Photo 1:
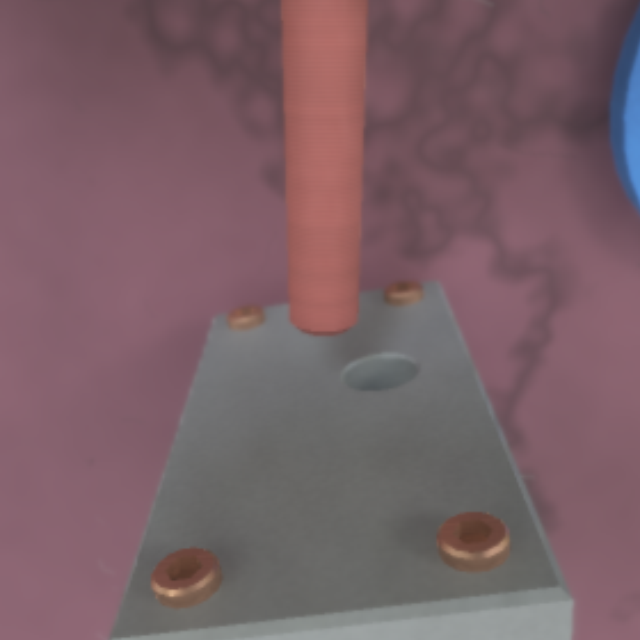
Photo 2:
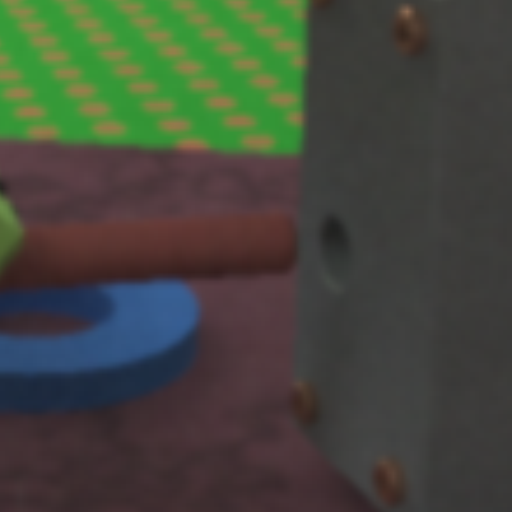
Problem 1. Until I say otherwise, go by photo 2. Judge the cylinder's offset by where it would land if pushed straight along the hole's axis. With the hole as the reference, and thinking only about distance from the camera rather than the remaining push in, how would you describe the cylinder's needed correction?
Further from the camera
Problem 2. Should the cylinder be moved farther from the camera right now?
Yes
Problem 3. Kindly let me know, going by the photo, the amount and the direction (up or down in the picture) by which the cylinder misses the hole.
Up, 1.8 mm
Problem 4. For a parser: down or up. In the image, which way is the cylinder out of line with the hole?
up
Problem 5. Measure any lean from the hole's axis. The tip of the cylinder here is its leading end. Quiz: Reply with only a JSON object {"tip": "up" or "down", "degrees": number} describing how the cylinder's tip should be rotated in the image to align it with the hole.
{"tip": "up", "degrees": 3}
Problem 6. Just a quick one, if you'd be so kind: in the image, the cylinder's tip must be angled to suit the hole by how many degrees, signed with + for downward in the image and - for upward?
-3°
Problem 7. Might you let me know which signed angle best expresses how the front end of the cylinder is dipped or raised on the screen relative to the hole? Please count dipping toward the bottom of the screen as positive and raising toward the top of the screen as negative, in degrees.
+3°
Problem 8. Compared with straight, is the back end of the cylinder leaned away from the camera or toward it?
Away from the camera
